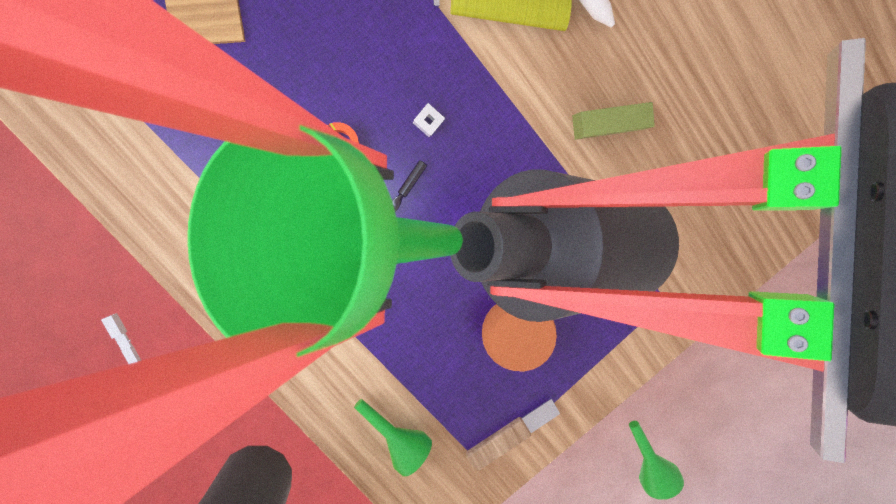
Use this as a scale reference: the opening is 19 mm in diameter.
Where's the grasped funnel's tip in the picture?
[448, 240]
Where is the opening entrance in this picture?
[474, 246]
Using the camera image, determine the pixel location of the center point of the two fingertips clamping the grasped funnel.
[372, 239]
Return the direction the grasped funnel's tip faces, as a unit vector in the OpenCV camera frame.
[0.41, -0.03, 0.91]
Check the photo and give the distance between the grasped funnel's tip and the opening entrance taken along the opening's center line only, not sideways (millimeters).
12 mm
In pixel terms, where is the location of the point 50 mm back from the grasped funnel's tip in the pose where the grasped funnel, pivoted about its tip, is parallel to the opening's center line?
[317, 240]
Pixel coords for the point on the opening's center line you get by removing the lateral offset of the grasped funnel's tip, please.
[450, 247]
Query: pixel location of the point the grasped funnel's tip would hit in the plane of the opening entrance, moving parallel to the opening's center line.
[471, 240]
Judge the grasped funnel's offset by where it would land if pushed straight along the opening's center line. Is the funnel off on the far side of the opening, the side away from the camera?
Yes
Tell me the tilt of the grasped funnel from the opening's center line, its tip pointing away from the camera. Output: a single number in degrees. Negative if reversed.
20
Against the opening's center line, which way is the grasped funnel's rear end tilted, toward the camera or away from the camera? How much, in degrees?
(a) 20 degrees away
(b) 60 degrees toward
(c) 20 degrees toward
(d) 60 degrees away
c
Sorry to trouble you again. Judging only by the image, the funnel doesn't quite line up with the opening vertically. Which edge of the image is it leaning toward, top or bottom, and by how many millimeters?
Top, 2 mm
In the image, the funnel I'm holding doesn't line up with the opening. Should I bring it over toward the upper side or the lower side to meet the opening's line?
lower
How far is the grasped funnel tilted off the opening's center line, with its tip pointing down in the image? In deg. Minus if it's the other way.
0
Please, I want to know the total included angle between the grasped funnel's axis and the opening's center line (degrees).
20 degrees
